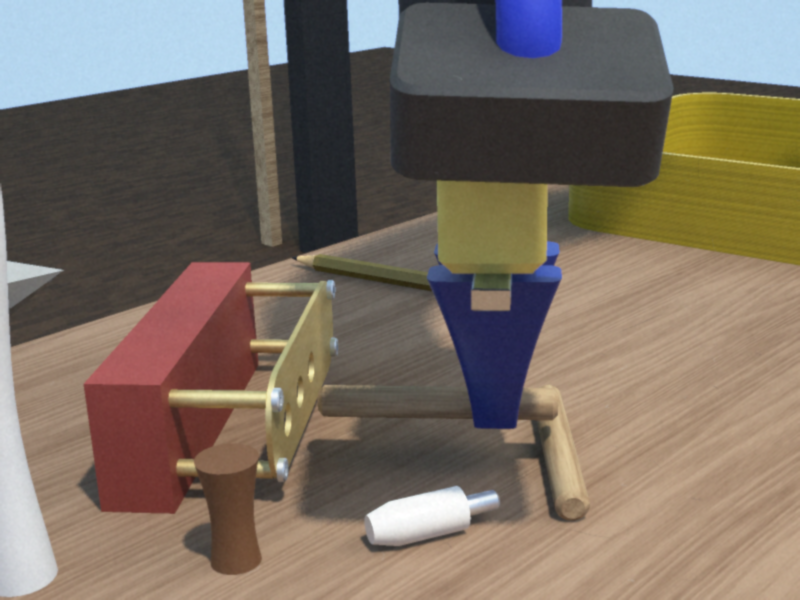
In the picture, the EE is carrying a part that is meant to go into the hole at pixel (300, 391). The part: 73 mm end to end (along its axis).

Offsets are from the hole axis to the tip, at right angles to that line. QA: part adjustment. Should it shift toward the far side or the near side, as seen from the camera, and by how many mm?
Far side, 7 mm
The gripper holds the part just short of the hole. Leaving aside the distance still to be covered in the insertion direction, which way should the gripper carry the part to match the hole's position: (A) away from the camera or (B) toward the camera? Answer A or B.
A
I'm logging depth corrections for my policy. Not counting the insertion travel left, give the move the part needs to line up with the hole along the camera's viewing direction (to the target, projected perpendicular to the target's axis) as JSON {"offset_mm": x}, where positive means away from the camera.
{"offset_mm": 7}
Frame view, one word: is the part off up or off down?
down
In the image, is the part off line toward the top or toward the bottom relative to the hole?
Toward the bottom
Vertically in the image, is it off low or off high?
Low
